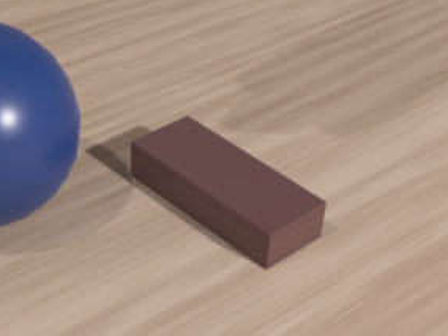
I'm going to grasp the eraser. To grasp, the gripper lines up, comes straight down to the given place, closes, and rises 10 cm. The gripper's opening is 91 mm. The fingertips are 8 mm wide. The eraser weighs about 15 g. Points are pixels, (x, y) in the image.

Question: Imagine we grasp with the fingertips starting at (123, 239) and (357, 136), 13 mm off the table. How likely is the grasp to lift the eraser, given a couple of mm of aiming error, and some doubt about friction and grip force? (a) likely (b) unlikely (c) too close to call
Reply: c
